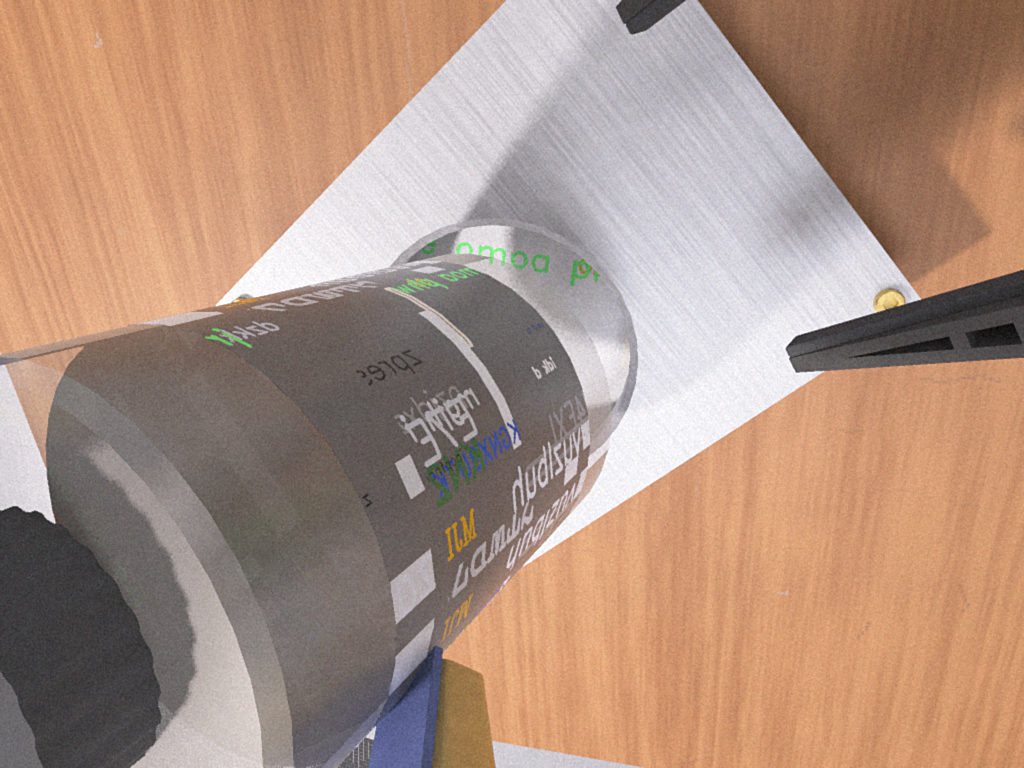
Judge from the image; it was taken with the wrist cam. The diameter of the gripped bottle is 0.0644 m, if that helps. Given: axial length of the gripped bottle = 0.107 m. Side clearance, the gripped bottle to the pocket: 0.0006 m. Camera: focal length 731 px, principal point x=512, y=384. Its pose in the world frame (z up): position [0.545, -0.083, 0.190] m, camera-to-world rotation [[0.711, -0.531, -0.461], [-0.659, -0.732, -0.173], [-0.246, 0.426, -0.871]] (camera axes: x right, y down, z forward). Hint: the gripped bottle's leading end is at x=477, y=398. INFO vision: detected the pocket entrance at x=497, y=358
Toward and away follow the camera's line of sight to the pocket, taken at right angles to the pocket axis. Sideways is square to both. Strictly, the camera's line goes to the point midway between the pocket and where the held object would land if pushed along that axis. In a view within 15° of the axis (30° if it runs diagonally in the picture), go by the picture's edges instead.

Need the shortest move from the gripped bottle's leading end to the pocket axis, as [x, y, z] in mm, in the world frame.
[0.9, 0.9, -0.1]

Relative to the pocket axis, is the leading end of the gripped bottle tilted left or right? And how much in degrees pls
Right, 17 degrees

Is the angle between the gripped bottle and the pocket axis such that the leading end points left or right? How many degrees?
Right, 17 degrees

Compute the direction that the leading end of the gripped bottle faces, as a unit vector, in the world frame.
[0.08, -0.25, -0.97]

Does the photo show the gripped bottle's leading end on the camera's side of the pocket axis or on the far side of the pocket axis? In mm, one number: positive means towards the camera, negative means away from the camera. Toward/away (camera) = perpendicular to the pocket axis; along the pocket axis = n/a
-1

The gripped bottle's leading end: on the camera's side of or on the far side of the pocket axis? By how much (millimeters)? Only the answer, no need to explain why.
Far side, 1 mm

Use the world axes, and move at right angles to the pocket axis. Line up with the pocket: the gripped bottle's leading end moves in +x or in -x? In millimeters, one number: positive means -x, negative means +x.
-1

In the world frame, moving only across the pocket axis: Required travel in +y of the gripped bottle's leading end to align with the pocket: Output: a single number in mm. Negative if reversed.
1

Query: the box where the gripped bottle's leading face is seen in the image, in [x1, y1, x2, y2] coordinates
[369, 262, 605, 522]

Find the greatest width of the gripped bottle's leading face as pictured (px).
271 px

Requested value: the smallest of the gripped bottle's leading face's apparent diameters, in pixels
224 px

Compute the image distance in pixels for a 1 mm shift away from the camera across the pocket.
3.7

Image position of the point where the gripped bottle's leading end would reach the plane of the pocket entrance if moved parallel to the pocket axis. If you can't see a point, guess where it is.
x=496, y=363
